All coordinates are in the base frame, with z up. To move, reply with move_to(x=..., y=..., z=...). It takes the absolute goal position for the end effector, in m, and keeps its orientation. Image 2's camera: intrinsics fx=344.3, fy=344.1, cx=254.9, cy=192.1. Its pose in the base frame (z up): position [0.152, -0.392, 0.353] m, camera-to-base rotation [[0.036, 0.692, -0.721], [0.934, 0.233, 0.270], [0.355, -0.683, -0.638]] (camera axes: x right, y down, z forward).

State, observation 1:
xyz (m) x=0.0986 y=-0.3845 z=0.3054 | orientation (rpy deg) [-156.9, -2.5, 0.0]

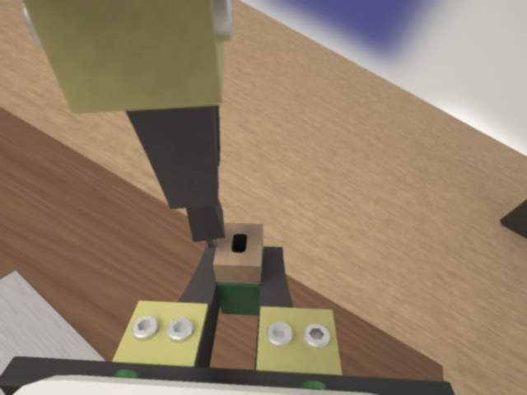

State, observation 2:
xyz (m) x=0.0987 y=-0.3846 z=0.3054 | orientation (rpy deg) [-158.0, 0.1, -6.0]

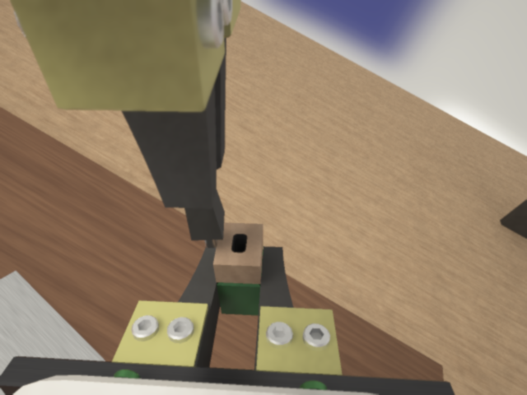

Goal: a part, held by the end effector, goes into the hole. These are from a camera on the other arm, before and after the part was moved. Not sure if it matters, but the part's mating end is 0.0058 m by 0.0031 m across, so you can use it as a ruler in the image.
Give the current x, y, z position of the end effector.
x=0.0987 y=-0.3846 z=0.3054
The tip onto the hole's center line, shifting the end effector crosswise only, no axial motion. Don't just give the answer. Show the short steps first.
Now at x=0.0987 y=-0.3846 z=0.3054
Move by x=0.0005 y=0.0066 z=0.0027
x: 0.0987 + 0.0005 = 0.0992
y: -0.3846 + 0.0066 = -0.3780
z: 0.3054 + 0.0027 = 0.3081
Answer: move_to(x=0.0992, y=-0.3780, z=0.3081)
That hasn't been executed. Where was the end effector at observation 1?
x=0.0986 y=-0.3845 z=0.3054
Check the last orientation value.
[-158.0, 0.1, -6.0]
